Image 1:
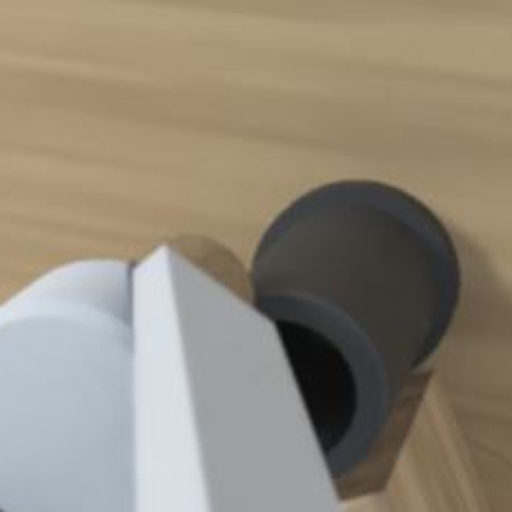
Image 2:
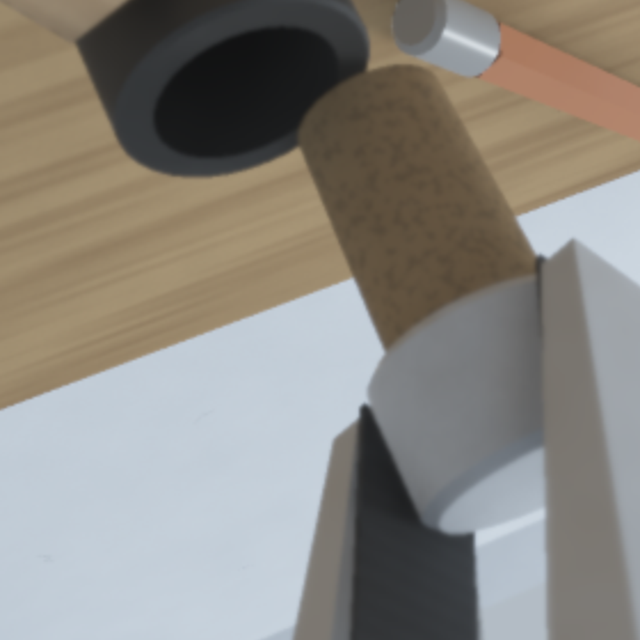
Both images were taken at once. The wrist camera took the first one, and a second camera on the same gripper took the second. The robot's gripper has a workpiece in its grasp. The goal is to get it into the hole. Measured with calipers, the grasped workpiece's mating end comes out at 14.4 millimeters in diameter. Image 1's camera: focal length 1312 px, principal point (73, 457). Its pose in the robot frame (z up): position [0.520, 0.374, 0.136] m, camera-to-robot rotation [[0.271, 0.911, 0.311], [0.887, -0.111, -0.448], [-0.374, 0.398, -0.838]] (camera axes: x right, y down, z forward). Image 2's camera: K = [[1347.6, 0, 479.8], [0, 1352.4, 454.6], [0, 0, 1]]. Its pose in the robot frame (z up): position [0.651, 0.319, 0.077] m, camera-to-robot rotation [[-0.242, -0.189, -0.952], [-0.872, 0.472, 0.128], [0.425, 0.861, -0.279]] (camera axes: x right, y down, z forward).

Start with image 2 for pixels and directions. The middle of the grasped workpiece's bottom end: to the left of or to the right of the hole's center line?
right
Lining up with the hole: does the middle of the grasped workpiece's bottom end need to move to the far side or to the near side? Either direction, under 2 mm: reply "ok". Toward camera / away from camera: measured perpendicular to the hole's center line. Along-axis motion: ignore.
near side
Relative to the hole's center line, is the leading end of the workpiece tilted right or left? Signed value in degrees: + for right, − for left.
0.9
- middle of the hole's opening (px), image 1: (280, 393)
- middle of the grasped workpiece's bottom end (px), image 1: (189, 298)
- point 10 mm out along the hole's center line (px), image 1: (254, 431)
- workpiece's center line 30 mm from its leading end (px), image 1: (81, 406)
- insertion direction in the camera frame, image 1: [0.37, -0.40, 0.84]
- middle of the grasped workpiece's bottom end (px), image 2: (370, 116)
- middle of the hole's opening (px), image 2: (247, 95)
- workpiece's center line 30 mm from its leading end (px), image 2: (518, 423)
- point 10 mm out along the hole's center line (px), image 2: (297, 200)
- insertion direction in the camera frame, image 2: [-0.42, -0.86, 0.28]
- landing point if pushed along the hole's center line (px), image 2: (369, 113)
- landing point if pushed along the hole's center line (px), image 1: (190, 297)
